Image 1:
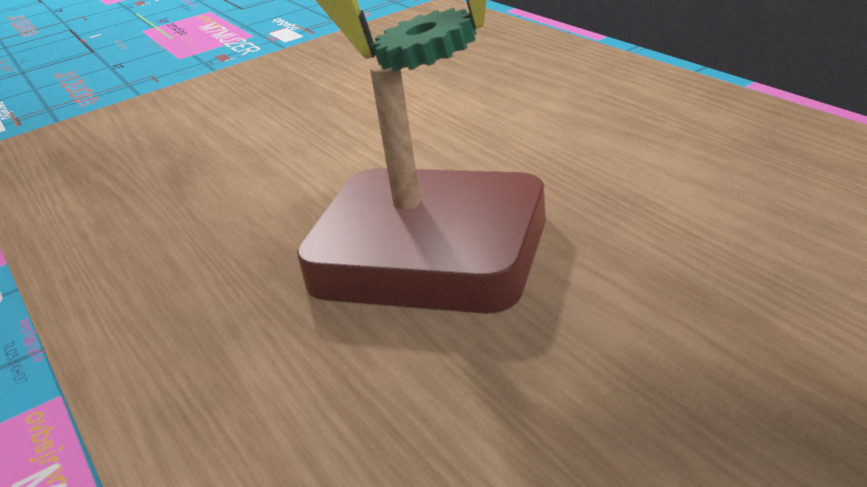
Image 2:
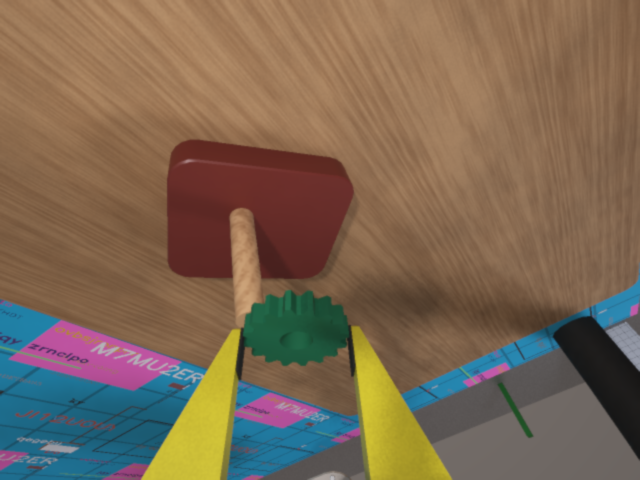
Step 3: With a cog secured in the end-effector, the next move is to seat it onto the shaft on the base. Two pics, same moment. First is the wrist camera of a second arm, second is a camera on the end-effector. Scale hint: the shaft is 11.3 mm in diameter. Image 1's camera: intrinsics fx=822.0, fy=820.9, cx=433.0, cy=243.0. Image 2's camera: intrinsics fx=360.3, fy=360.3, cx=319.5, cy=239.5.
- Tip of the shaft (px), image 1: (384, 65)
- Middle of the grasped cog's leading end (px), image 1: (427, 49)
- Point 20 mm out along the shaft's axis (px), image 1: (376, 12)
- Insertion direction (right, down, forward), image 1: [0.12, 0.83, 0.54]
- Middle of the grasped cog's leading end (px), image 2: (296, 321)
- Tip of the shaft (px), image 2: (250, 320)
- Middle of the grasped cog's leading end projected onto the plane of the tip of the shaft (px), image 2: (294, 311)
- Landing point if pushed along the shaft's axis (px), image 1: (428, 60)
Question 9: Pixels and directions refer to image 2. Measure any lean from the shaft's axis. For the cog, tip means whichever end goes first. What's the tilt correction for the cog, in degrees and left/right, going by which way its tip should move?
10° left
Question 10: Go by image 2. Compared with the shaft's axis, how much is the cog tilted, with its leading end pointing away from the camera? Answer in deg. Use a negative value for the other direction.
+1
